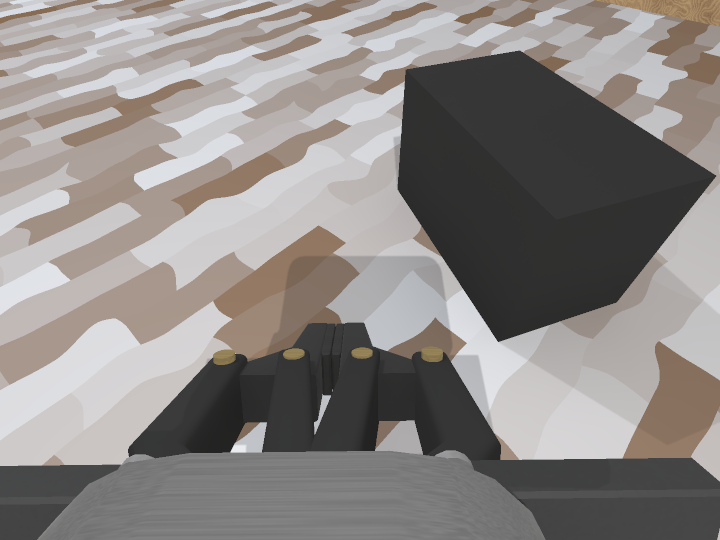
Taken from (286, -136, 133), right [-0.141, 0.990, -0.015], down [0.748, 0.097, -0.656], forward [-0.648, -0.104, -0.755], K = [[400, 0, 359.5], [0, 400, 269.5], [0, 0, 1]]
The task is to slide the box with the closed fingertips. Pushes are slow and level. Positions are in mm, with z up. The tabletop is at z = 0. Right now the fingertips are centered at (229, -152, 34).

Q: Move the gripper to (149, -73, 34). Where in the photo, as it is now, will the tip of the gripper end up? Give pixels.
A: (571, 190)

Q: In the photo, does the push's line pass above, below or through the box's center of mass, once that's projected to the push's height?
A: Below it

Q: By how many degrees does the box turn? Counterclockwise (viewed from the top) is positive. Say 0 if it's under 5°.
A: 44

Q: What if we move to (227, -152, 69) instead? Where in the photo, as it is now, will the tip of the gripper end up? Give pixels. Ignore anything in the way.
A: (328, 251)

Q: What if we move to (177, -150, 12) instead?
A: (367, 260)

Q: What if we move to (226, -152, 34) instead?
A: (338, 333)

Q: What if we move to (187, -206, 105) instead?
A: (125, 0)
